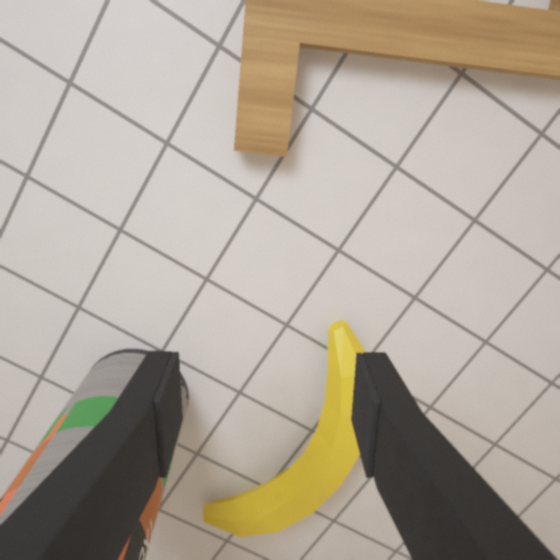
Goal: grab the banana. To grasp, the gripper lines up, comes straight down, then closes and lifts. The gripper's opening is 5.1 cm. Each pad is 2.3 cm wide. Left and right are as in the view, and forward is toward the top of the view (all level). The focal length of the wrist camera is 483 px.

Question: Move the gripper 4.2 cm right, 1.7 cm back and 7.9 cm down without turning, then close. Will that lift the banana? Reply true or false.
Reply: false

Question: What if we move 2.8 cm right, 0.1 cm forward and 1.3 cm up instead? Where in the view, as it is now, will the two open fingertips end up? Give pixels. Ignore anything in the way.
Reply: (276, 405) and (463, 406)

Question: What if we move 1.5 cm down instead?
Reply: (189, 360) and (345, 361)

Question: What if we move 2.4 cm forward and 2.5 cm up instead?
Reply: (155, 354) and (375, 356)

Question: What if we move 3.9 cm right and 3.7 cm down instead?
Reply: (303, 330) and (440, 332)

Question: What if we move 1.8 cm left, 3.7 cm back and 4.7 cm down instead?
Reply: (163, 402) and (287, 403)

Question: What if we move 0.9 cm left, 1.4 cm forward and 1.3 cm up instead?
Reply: (135, 367) and (330, 368)

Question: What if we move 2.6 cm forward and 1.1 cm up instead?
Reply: (167, 319) and (364, 320)

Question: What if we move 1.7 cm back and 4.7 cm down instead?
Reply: (204, 359) and (332, 360)
